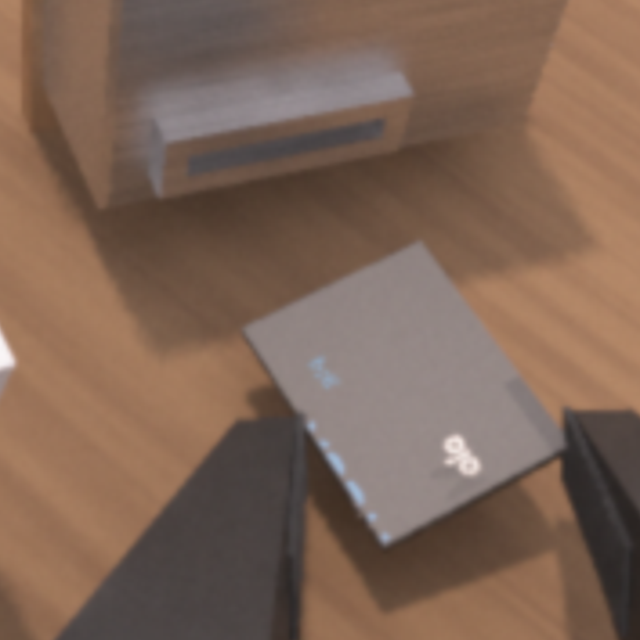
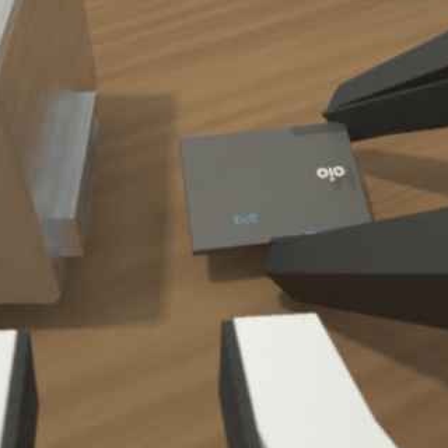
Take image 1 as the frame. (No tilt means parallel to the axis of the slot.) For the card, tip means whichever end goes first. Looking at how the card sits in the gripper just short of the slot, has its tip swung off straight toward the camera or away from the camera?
Its tip has swung 3.0° toward the camera.

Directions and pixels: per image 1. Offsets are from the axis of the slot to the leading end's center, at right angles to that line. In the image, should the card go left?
No

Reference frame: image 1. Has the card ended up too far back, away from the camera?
Yes

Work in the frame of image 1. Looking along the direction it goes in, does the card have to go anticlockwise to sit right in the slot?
No

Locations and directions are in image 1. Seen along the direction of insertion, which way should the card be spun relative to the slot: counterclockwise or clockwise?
It should be spun clockwise.

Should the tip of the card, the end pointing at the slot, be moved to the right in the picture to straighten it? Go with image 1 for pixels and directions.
Yes

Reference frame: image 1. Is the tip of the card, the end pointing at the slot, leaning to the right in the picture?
No

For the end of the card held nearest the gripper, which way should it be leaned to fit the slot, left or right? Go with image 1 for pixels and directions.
left
